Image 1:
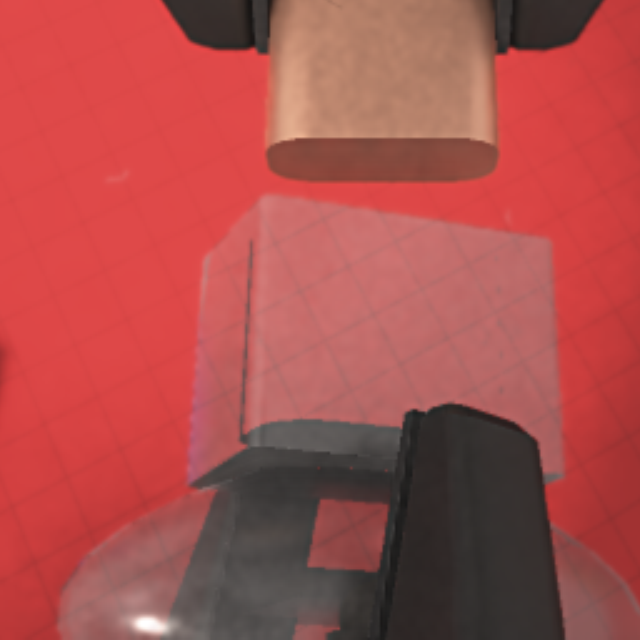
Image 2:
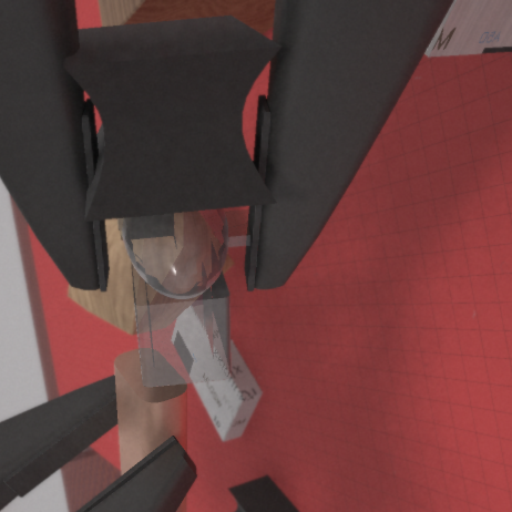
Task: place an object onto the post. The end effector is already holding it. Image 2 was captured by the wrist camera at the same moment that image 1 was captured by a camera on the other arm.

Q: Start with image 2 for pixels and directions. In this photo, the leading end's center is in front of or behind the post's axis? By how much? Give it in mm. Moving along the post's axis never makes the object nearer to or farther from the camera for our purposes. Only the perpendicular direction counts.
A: behind, 2.2 mm

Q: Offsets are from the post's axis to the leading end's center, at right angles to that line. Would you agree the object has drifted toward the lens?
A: No

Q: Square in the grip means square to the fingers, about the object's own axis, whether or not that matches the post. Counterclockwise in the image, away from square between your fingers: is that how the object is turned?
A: Yes

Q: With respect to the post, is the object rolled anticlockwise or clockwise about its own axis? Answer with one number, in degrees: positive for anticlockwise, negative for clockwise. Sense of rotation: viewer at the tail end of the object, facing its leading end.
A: -23

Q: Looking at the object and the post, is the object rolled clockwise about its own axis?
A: yes

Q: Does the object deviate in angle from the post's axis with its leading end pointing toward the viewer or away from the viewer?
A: away

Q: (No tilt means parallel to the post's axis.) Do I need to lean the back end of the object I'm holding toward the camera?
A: No.

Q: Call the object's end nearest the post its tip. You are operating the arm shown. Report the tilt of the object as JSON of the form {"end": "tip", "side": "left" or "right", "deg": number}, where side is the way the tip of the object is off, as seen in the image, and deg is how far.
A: {"end": "tip", "side": "right", "deg": 3}

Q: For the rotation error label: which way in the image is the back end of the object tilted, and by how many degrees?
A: Left, 3°

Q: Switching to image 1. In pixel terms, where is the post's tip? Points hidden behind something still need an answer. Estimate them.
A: (382, 161)

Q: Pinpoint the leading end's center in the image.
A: (374, 247)

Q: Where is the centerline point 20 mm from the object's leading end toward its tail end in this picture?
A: (371, 547)

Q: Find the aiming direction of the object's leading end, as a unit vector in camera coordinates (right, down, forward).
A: [0.01, -0.87, 0.50]

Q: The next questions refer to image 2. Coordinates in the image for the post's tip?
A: (149, 373)

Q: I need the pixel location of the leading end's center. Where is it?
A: (180, 345)

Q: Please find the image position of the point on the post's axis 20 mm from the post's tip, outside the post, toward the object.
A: (146, 274)

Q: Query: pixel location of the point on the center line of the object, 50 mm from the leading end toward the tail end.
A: (162, 52)

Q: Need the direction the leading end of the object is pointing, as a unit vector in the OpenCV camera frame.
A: [0.08, 0.87, 0.49]

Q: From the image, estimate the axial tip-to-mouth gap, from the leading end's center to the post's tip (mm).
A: 4.3 mm

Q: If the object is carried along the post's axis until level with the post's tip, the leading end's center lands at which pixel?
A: (180, 365)

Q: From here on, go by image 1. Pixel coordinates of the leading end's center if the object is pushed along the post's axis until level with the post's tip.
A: (374, 189)
